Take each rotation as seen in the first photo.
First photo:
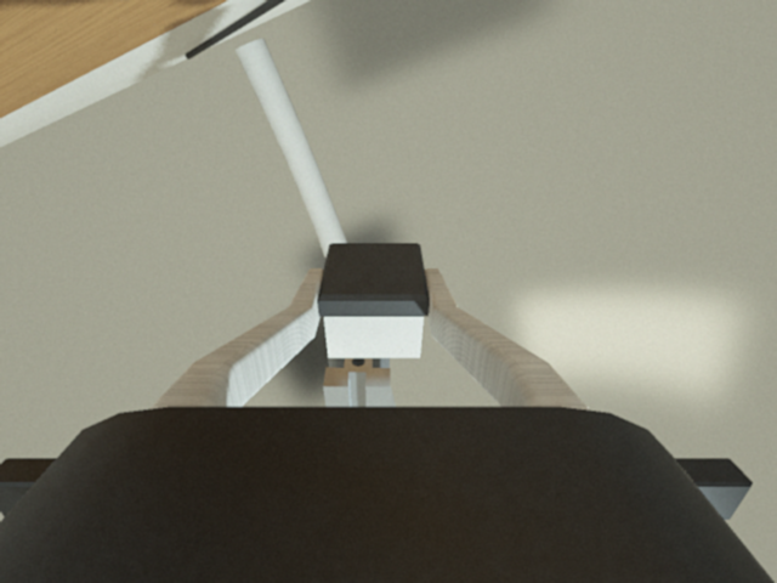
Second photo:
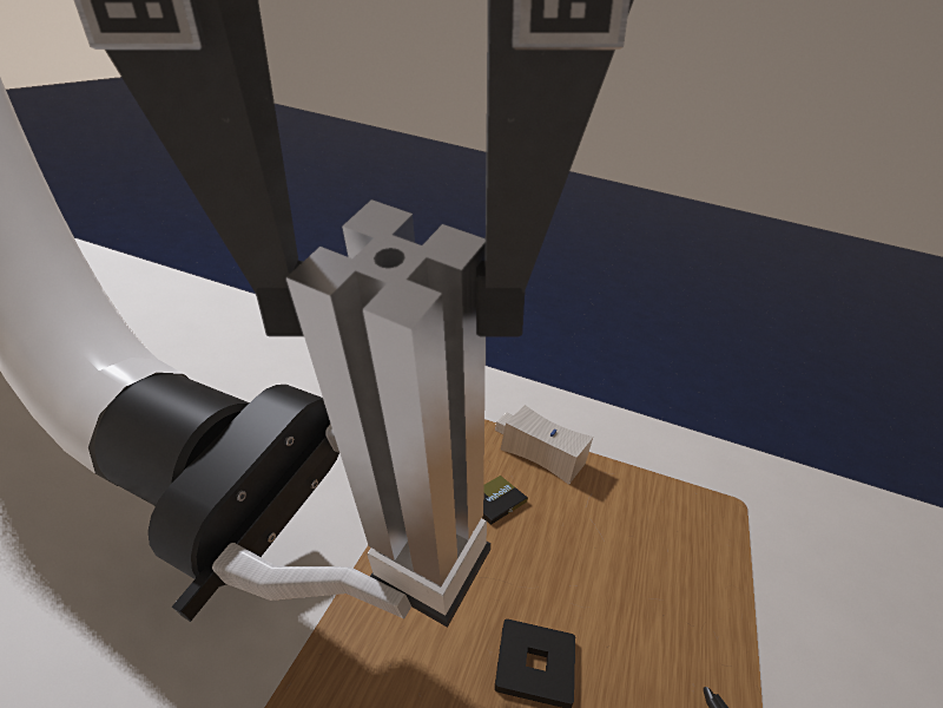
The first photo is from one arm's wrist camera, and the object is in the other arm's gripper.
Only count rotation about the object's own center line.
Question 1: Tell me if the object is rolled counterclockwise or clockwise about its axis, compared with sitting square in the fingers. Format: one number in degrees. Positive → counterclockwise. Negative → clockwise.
29
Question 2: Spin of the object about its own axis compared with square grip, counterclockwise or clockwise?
Counterclockwise
